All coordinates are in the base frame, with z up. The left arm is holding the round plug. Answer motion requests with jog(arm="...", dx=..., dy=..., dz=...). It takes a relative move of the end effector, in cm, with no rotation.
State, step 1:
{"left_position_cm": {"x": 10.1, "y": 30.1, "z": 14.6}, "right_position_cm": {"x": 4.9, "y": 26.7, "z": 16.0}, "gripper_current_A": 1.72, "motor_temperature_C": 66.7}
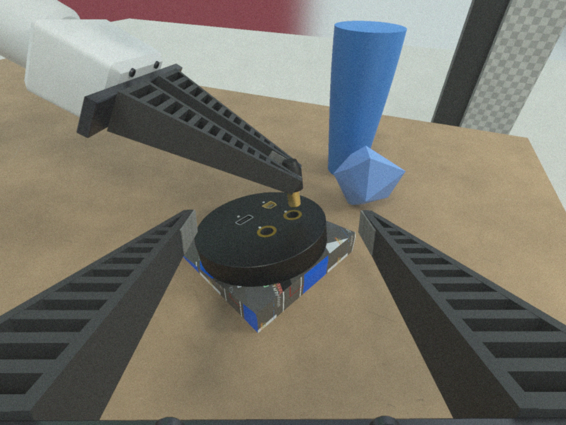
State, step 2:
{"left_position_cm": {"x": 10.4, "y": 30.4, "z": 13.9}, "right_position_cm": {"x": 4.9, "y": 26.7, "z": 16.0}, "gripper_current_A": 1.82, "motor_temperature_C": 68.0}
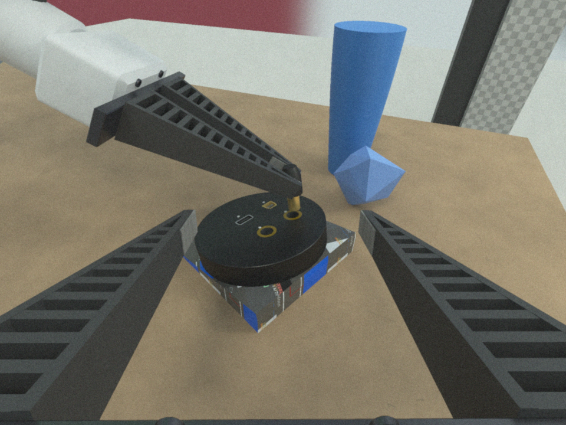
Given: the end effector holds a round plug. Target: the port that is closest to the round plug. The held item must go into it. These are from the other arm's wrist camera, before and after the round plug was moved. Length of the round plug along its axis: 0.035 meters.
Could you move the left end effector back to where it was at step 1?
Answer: jog(arm="left", dx=-0.3, dy=-0.3, dz=0.7)
